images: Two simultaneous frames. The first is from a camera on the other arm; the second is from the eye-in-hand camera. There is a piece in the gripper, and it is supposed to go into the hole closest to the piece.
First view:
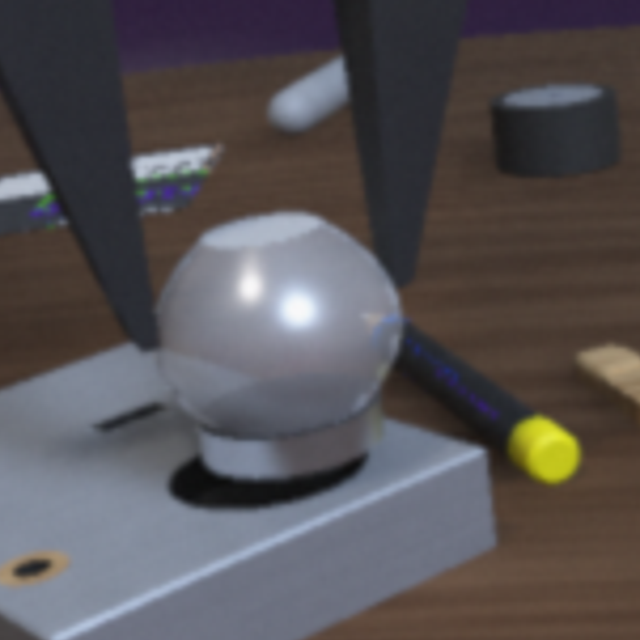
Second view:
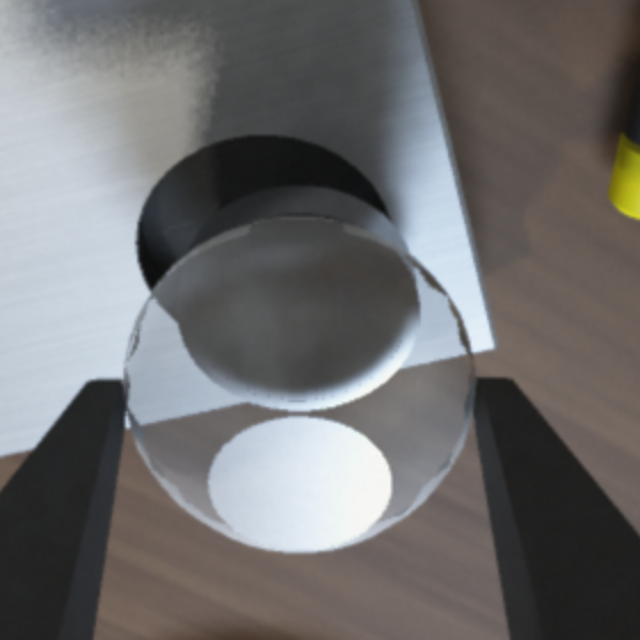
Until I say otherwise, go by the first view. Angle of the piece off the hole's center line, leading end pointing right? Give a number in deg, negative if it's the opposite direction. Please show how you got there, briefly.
Leading end at [297, 465]
30 mm back along its center line: [266, 269]
If it were straight, that would be at [266, 269]
The difference has a component of 0.0 px left
At about 7.16 px/mm, that's 0.0 / 7.16 = 0.0 mm
Its back end leans asin(0.0 / 30) = 0° that way
=> 0

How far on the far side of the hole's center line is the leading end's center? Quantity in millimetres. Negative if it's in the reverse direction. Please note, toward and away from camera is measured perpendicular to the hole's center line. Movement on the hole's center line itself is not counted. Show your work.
The first view: leading end at [297, 465], hole at [267, 468]
The second view: leading end at [298, 268], hole at [264, 250]
Let g be the gap along the axis, d the offset away from the first view's camera, and s the offset to the right in the first view
s ≈ 4.4 mm
In the first view it looks -0.3 mm out along the axis: 0.93 g + 0.36 d = -0.3
In the second view it looks 2.0 mm out along the axis: 0.54 g - 0.82 d + 0.2 s = 2.0
Solving: g = 0.2 mm, d = -1.3 mm
=> -1.3

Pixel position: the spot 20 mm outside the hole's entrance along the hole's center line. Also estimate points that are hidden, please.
[246, 340]

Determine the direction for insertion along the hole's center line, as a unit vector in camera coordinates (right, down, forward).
[0.09, 0.87, 0.49]

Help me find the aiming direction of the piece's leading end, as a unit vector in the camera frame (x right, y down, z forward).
[0.09, 0.87, 0.49]

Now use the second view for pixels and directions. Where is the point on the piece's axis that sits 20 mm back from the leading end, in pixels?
[298, 377]

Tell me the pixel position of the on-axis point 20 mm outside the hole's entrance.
[260, 357]

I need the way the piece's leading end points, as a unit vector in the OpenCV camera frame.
[0.02, -0.56, 0.83]

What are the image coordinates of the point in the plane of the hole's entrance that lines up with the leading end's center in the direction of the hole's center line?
[298, 268]

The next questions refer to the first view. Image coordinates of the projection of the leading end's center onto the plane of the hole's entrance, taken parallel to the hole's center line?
[297, 466]

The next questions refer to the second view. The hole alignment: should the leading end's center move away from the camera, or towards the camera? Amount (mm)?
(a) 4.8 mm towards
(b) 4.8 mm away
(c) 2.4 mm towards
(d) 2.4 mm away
c

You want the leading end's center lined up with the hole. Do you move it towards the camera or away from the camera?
towards
